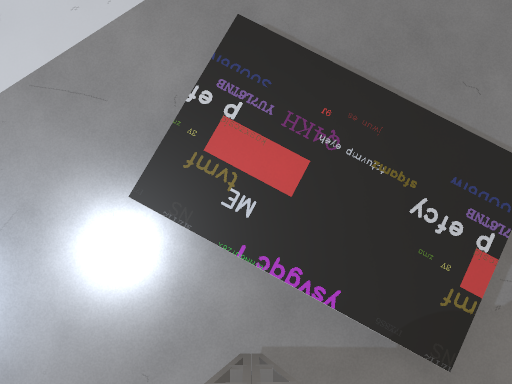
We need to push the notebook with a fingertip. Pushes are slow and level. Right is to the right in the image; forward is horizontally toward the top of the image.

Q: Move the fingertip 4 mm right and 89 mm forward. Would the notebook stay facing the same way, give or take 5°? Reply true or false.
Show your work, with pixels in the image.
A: The push goes from (251, 360) to (261, 133).
In the image, it goes mostly up.
The center of mass is at (334, 184).
The push's line passes left of the center of mass.
Pushing up, left of the center of mass, turns it clockwise.
Answer: false

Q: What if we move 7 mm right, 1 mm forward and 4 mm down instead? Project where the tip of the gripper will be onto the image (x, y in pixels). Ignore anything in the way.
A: (268, 355)

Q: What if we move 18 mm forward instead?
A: (251, 311)
